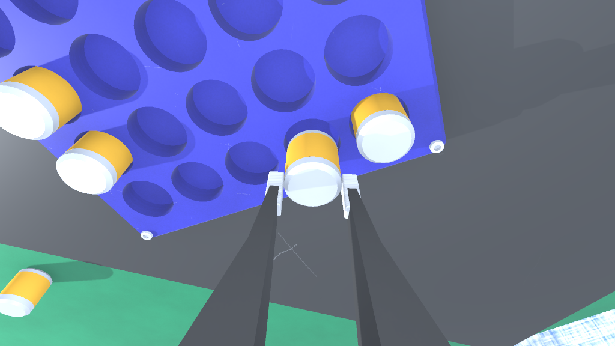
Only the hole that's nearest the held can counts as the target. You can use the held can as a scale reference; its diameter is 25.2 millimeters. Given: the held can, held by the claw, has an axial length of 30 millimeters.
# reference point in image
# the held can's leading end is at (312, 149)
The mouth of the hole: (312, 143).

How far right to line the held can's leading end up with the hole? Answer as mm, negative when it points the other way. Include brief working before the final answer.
Leading end at (312, 149), hole at (312, 143)
Gap along the axis ≈ 2.6 mm
Pushed straight in, it lands at (312, 146)
Its miss has a component of 0.1 px right
Scale that way ≈ 1.96 px/mm
Offset = 0.1 / 1.96 = 0.1 mm
Answer: -0.1

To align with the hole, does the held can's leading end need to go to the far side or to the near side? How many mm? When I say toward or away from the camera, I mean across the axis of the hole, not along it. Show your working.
Leading end at (312, 149), hole at (312, 143)
Gap along the axis ≈ 2.6 mm
Pushed straight in, it lands at (312, 146)
Its miss has a component of 2.9 px to the far side
Scale that way ≈ 1.65 px/mm
Offset = 2.9 / 1.65 = 1.8 mm
Answer: 1.8 mm to the near side
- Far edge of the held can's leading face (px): (312, 166)
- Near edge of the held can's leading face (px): (312, 131)
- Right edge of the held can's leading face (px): (333, 149)
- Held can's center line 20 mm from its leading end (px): (312, 173)
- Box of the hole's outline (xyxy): [283, 118, 340, 166]
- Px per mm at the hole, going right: 2.0
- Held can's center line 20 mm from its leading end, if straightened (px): (312, 173)
